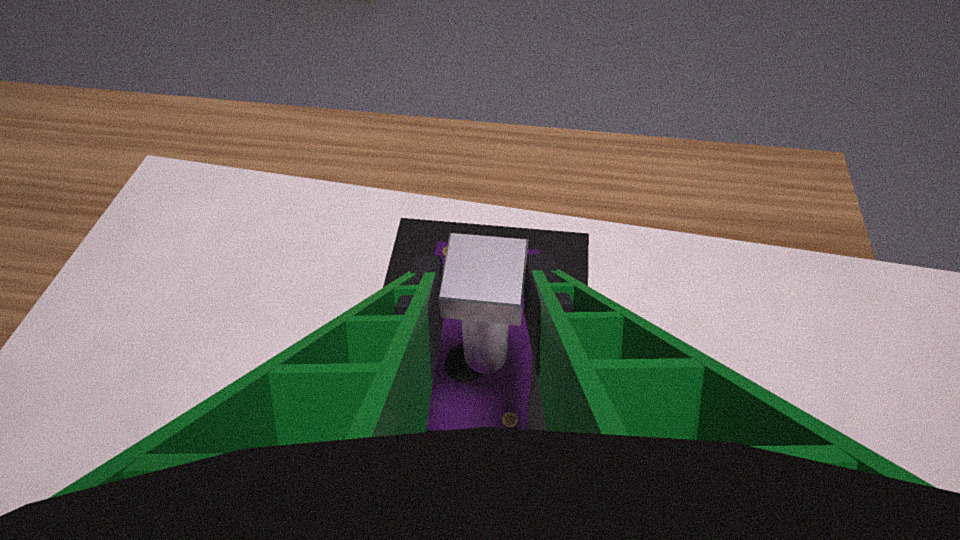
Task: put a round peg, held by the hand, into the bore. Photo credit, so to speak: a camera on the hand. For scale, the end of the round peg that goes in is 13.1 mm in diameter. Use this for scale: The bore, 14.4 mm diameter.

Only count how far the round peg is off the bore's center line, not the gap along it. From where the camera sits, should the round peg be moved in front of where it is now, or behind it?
behind
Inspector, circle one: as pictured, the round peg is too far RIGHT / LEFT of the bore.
Right
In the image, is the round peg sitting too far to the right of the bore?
Yes
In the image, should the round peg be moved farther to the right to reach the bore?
No
